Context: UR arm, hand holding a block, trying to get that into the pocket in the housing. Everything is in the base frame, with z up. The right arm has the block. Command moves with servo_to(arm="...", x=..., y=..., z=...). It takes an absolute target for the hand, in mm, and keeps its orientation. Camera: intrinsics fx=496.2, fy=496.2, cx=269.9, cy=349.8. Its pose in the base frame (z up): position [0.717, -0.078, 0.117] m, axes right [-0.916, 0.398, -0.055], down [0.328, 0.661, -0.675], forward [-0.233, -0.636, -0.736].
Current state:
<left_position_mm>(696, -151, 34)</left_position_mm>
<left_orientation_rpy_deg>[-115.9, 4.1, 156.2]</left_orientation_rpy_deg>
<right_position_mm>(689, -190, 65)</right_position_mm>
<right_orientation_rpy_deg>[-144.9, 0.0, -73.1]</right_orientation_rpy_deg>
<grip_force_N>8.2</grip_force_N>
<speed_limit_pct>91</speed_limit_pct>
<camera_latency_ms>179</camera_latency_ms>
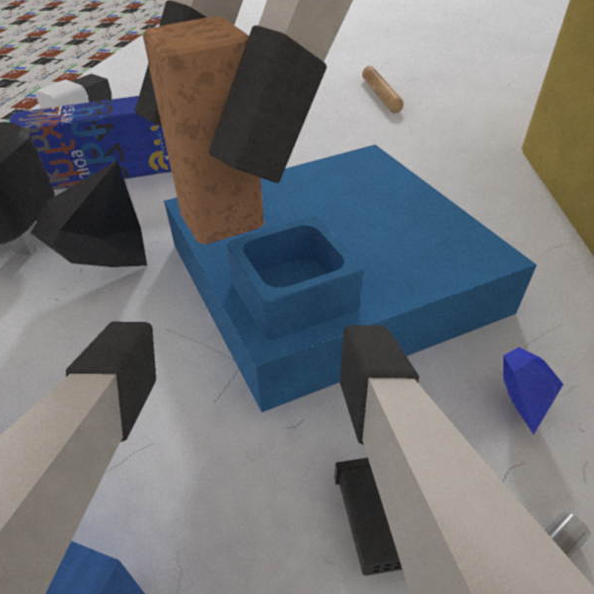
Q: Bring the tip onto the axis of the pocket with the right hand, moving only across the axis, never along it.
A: servo_to(arm="right", x=674, y=-178, z=65)
